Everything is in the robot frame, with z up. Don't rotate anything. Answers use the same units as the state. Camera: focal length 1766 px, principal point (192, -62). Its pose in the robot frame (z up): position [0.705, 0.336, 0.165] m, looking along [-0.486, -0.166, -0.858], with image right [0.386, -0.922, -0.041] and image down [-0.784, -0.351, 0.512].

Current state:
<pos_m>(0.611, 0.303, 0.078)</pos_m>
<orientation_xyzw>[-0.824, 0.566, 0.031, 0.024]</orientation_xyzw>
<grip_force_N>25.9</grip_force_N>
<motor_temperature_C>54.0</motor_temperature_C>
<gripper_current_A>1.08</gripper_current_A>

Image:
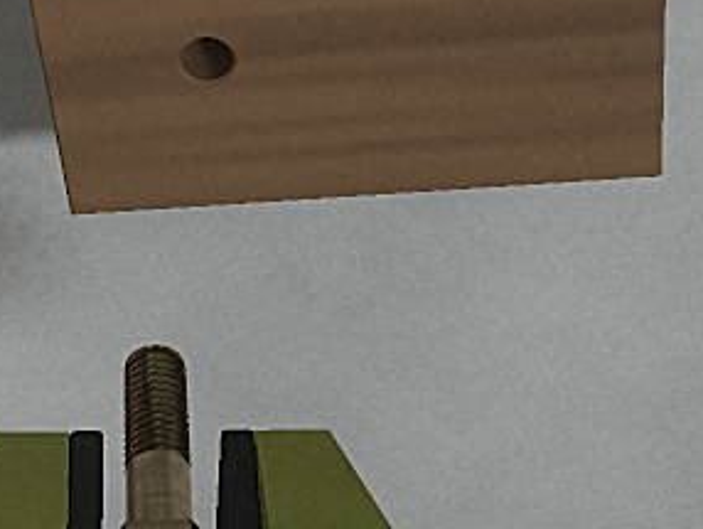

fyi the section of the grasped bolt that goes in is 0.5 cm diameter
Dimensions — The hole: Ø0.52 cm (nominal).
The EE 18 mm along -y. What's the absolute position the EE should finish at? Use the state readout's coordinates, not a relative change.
(0.611, 0.285, 0.078)

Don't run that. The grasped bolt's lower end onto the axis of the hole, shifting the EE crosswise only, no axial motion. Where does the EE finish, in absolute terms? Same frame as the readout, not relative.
(0.612, 0.301, 0.078)

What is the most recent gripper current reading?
1.08 A
